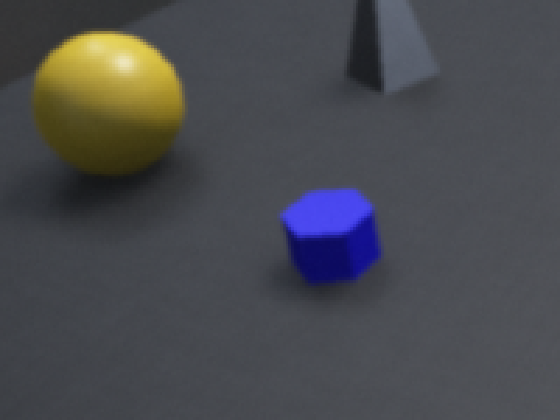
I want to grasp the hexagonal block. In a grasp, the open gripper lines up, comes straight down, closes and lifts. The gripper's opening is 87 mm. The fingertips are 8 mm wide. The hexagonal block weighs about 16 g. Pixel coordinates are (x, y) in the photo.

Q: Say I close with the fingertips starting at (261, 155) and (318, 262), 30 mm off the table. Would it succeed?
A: No.
